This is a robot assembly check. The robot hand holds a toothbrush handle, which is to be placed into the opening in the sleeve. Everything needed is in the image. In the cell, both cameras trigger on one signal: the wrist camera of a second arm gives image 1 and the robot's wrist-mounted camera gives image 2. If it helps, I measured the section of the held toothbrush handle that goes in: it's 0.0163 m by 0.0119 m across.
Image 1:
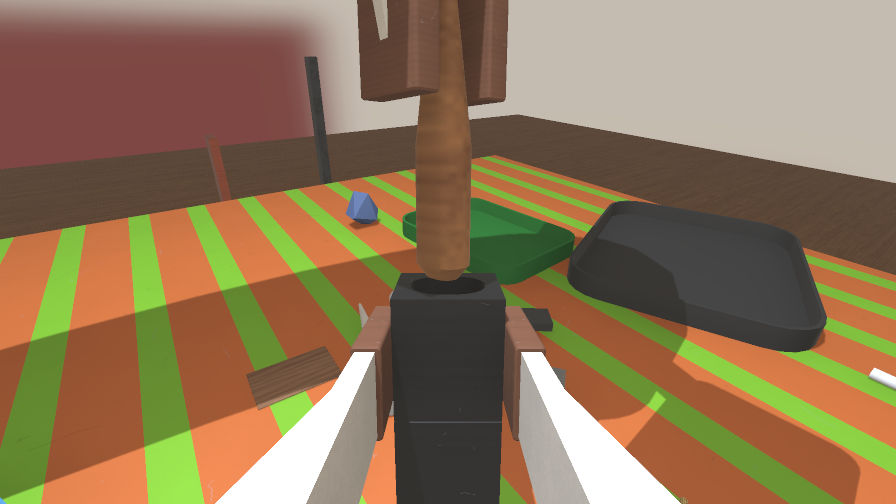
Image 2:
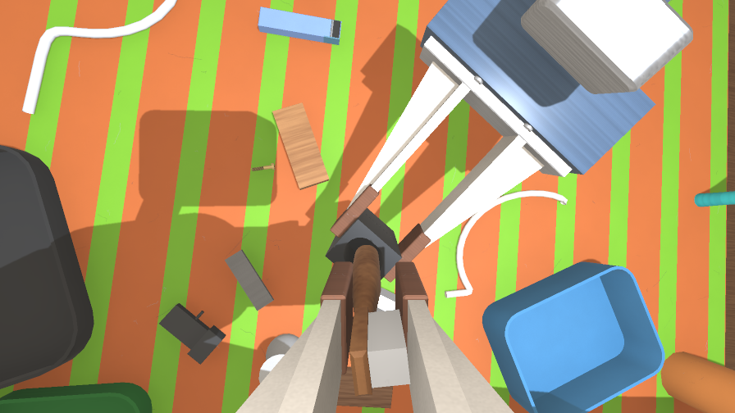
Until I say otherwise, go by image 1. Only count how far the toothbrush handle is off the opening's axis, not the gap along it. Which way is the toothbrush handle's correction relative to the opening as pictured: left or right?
Right

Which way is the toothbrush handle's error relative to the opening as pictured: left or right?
Left

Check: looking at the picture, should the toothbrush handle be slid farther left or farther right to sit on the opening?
Farther right

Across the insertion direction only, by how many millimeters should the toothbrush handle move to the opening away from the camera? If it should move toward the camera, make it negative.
+1.4 mm
